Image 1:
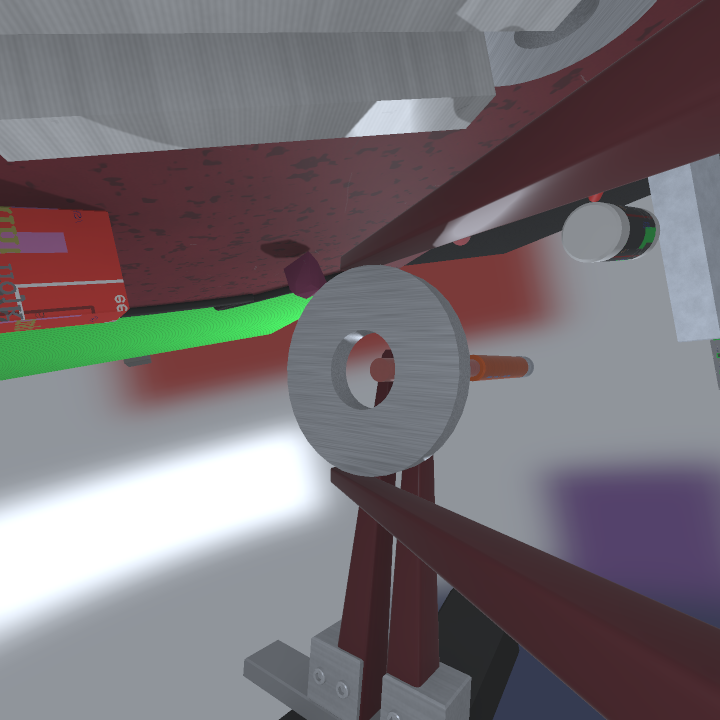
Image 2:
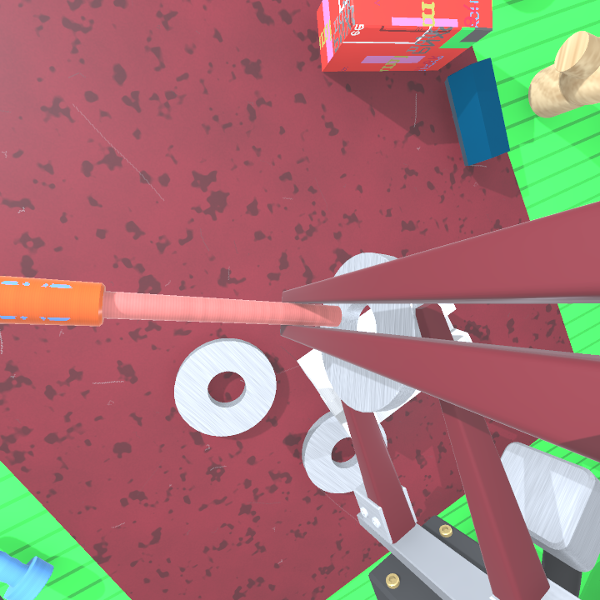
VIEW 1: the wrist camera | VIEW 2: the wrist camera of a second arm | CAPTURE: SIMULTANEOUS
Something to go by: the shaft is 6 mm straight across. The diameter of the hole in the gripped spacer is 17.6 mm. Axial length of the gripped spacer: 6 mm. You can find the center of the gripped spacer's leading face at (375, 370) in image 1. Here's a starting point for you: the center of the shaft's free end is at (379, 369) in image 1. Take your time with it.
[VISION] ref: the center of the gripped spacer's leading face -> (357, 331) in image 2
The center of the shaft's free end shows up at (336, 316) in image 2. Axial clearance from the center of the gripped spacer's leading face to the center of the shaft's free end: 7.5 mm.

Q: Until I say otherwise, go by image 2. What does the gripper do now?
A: Swing the gripped spacer's tail end 2.2 degrees towards the camera, pivoting on its leading end. Then slide it straight on.
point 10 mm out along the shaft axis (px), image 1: (355, 370)
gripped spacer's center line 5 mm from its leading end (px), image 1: (363, 369)
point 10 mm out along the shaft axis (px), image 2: (365, 317)
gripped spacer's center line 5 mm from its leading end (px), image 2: (371, 331)
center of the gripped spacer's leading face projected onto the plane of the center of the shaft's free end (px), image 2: (335, 330)
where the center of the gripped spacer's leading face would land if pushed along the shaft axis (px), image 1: (393, 370)
